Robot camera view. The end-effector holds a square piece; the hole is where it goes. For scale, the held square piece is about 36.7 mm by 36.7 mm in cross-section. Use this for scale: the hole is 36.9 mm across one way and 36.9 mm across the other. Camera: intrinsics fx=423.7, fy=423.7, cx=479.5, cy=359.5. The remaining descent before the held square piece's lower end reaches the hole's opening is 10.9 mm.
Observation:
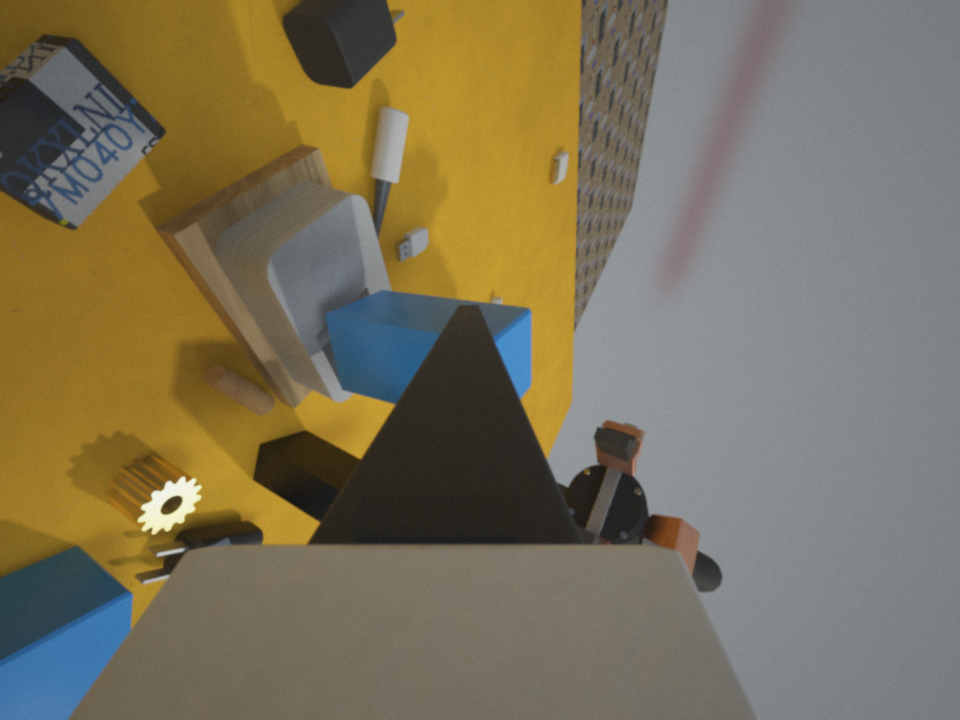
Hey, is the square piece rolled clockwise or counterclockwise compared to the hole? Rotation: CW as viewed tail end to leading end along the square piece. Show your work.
Across its leading end, its midline runs from (353, 303) to (366, 370)
Matched to the hole, that would run from (344, 309) to (374, 362)
So it's rolled about 21° clockwise
=> clockwise
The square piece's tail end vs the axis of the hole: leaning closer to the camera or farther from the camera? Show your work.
If it were straight, the square piece would be seen about 54° from end-on
It's seen about 48° from end-on
Its tail end leans 54 - 48 = 6° closer to the camera, so its leading end points farther from the camera
=> closer
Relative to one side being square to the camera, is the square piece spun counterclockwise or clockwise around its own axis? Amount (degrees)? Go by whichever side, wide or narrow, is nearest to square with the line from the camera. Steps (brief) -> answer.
Across its leading end, its midline runs from (353, 303) to (366, 370)
Square to the camera, that would run from (367, 302) to (353, 373)
So it's rolled about 30° counterclockwise
=> 30° counterclockwise
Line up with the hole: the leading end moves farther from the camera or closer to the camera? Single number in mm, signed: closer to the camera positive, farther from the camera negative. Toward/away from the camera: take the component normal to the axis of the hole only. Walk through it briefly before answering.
Leading end at (360, 337), hole at (353, 337)
Gap along the axis ≈ 10.9 mm
Pushed straight in, it lands at (343, 330)
Its miss has a component of 12.0 px closer to the camera
Scale that way ≈ 1.29 px/mm
Offset = 12.0 / 1.29 = 9.3 mm
=> -9.3
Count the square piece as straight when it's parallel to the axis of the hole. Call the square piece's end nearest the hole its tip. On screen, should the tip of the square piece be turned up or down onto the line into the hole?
up
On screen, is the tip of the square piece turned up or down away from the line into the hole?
down
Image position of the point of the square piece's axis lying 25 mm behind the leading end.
(402, 346)
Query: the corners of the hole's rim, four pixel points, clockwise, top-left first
(315, 335), (367, 286), (383, 338), (340, 385)
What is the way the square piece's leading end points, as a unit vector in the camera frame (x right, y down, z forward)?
[-0.88, -0.17, 0.45]
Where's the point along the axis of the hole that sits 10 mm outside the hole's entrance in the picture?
(369, 343)
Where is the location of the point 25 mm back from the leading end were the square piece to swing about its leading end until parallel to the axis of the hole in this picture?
(403, 355)
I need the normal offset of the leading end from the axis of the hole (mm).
9.3
